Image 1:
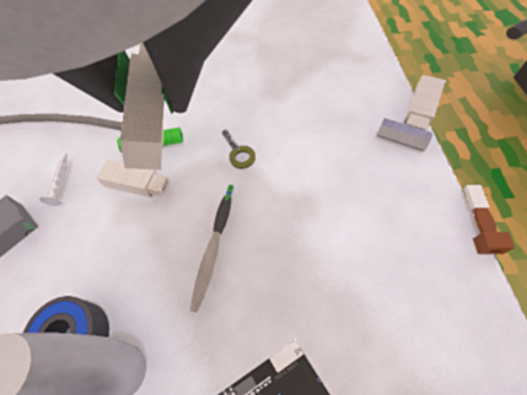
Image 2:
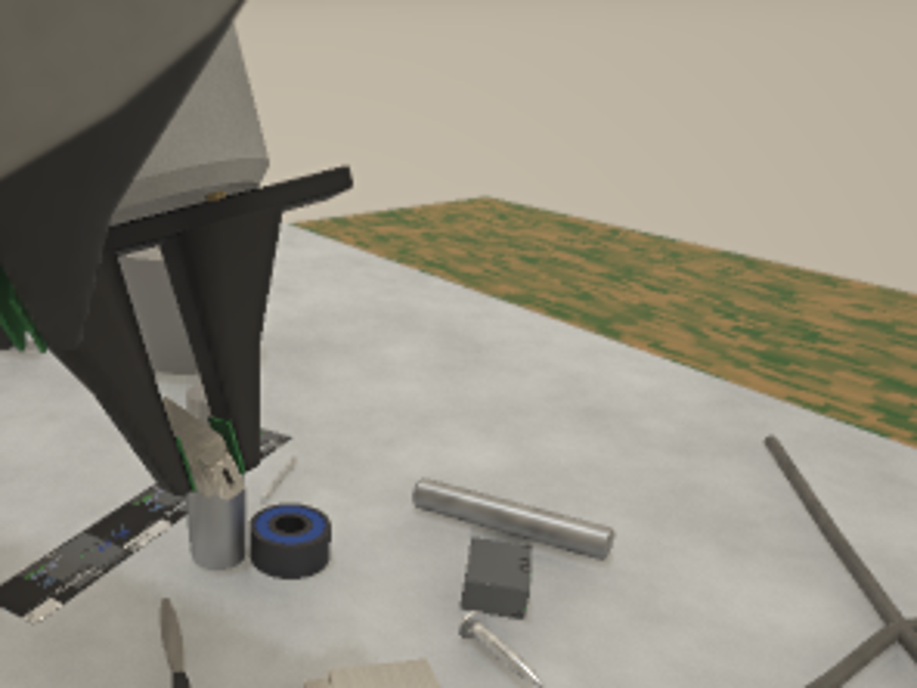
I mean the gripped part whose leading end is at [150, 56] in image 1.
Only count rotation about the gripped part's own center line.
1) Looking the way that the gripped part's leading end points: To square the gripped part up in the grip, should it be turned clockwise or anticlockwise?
anticlockwise
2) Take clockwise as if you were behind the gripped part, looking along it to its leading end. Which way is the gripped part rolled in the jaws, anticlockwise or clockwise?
clockwise
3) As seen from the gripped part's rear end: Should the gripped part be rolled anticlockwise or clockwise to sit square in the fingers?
anticlockwise
